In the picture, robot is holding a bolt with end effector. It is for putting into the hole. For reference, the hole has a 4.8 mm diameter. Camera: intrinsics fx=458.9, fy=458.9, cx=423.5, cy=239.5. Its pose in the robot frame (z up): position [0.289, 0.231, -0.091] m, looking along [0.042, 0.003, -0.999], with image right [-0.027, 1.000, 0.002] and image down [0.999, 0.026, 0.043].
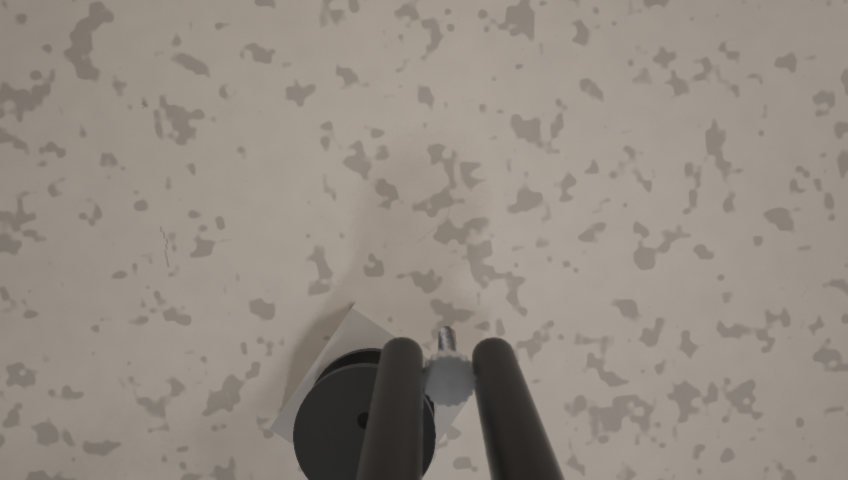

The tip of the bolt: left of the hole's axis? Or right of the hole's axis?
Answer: right

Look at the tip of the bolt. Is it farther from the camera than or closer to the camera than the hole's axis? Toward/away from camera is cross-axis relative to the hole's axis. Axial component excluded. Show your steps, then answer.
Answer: Tip at x=446, y=333, hole at x=365, y=420
Gap along the axis ≈ 21.3 mm
Pushed straight in, it lands at x=442, y=314
Its miss has a component of 115.2 px closer to the camera
Scale that way ≈ 3.58 px/mm
Offset = 115.2 / 3.58 = 32.2 mm
So: closer

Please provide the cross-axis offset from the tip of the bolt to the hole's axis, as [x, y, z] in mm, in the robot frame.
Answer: [30.2, -20.5, 0.0]

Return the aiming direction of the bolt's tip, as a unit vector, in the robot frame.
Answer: [-0.10, 0.03, -0.99]

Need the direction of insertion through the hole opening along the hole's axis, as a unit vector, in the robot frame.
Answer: [0.00, 0.00, -1.00]

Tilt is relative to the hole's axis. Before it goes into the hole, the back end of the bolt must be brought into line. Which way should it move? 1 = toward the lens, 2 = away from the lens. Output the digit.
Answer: 1

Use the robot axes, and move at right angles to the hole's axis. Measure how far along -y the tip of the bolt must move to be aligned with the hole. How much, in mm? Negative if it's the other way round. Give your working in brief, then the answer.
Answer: Move right ≈ -17.3 mm, along [0.10, 0.99, 0.00]
Move farther from the camera ≈ 32.2 mm, along [0.99, -0.10, 0.00]
y: -17.3 × 0.99 + 32.2 × -0.1 = -20.3 mm
So: 20.3

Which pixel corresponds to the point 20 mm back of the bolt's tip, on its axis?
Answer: x=448, y=370

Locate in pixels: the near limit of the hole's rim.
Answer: x=366, y=412

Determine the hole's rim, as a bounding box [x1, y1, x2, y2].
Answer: [357, 412, 374, 429]

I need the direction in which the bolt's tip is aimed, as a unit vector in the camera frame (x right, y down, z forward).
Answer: [0.03, -0.14, 0.99]

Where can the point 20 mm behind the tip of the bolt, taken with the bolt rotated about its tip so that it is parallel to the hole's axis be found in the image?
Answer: x=452, y=360

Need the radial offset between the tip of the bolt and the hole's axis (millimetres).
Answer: 36.5 mm
